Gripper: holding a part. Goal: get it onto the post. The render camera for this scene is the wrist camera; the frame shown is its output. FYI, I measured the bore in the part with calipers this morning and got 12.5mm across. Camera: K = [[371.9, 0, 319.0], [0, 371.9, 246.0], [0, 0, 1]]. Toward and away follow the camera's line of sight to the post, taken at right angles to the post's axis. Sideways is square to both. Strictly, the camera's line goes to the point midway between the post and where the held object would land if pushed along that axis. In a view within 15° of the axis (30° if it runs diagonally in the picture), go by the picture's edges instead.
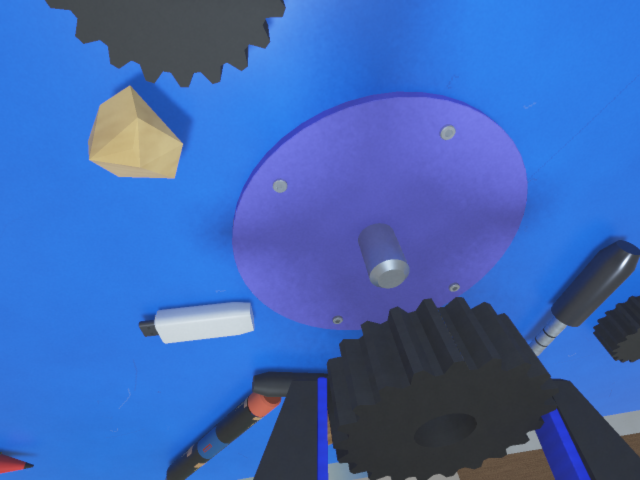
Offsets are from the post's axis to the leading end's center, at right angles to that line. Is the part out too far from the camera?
No

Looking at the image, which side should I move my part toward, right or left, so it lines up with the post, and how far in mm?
Right, 0.9 mm

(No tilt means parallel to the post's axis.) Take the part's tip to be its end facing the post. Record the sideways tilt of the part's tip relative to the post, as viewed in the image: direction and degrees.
Left, 2°

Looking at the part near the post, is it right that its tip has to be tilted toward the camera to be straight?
Yes
